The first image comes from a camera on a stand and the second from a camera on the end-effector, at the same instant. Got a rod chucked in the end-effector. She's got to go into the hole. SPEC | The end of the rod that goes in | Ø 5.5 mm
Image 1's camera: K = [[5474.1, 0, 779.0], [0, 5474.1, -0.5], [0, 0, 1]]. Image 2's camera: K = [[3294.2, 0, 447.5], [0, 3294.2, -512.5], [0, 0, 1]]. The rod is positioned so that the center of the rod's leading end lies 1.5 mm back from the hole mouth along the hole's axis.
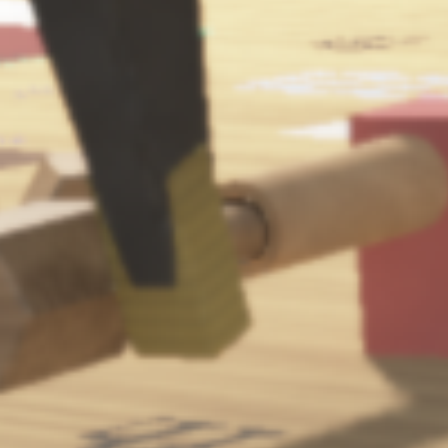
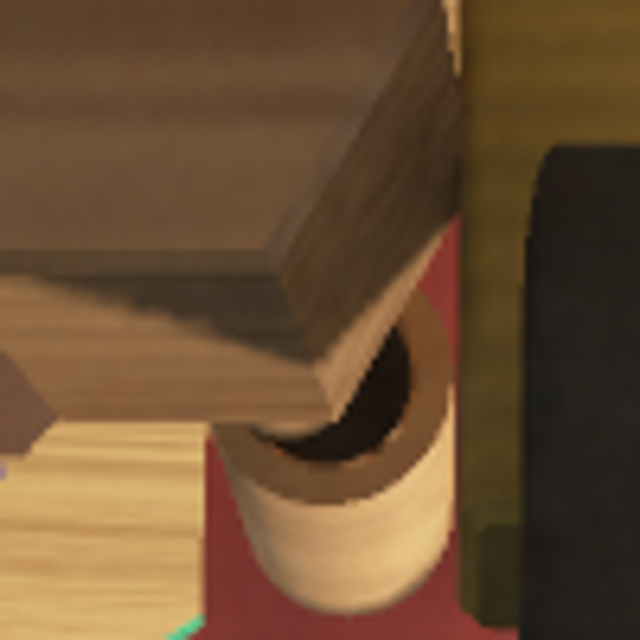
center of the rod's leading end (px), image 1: [242, 232]
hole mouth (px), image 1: [238, 230]
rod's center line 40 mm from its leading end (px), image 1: [24, 295]
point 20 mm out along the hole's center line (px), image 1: [125, 261]
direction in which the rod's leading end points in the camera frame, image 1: [0.43, -0.11, 0.90]
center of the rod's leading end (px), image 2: [289, 369]
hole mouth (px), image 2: [327, 375]
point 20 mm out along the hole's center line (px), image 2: [309, 262]
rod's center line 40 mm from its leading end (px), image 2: [172, 107]
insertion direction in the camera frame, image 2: [0.00, 0.44, 0.90]
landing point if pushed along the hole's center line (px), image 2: [291, 377]
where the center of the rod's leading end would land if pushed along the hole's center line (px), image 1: [250, 229]
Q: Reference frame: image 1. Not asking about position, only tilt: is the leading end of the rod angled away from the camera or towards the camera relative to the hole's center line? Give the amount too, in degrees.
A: away, 3°
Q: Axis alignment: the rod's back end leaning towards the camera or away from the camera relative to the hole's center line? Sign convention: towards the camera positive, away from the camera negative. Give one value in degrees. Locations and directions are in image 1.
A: 3
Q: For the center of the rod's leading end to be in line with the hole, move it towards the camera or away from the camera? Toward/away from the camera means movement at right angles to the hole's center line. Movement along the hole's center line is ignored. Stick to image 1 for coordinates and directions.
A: away
